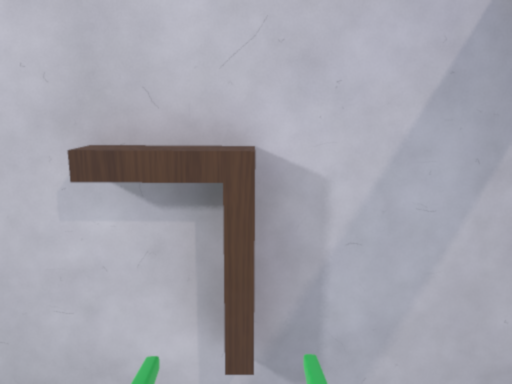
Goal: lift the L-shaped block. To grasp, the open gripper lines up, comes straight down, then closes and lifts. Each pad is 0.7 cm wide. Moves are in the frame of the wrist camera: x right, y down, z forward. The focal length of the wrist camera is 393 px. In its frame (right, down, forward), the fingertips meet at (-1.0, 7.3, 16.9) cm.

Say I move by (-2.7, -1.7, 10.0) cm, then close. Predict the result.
A finger hits the L-shaped block on the way in.

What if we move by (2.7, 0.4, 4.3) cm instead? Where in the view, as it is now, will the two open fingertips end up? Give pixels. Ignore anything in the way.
(228, 335) and (343, 334)

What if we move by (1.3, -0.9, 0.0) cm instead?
(189, 341) and (333, 339)
